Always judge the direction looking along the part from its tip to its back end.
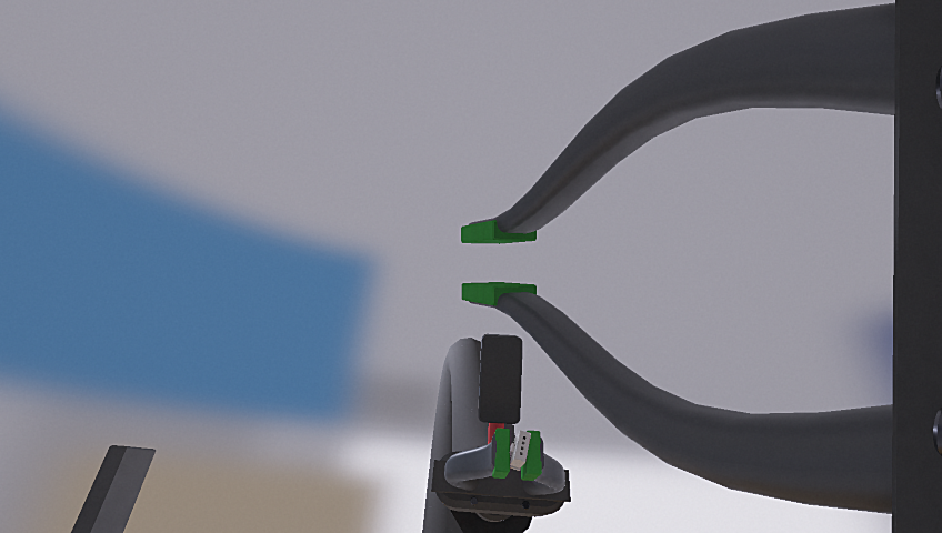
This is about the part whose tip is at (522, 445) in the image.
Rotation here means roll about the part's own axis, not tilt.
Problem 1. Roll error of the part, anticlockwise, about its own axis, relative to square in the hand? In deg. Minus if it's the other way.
-13
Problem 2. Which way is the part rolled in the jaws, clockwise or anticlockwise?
Clockwise
